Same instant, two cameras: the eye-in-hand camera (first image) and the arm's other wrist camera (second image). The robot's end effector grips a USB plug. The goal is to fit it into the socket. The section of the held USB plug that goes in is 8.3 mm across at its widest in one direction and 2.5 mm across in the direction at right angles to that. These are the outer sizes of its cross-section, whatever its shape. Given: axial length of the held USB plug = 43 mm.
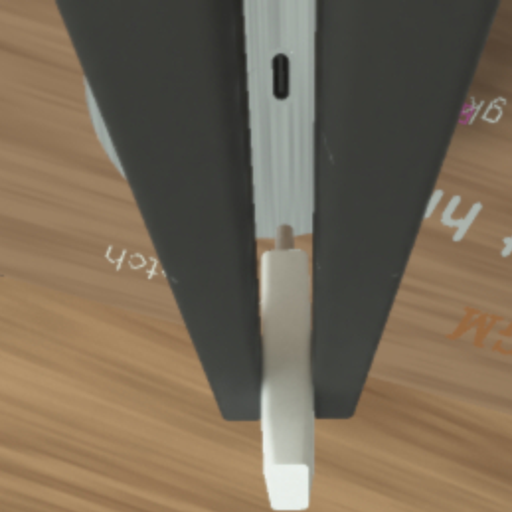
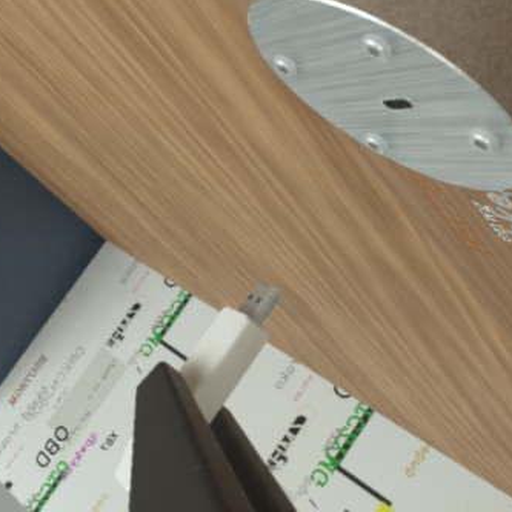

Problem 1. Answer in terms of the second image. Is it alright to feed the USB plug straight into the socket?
Yes. It's lined up and straight, so guide it straight in.
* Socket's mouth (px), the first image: (280, 77)
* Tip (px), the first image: (284, 247)
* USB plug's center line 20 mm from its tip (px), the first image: (286, 348)
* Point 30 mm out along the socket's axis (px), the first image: (283, 193)
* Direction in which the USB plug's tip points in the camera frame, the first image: [0.00, -0.77, 0.64]
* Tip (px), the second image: (270, 287)
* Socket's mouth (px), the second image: (397, 104)
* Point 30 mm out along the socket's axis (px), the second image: (307, 234)
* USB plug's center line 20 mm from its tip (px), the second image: (205, 379)
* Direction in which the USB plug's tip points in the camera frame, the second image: [0.60, -0.79, 0.14]
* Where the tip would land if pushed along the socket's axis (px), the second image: (398, 104)
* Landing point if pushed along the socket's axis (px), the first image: (281, 76)
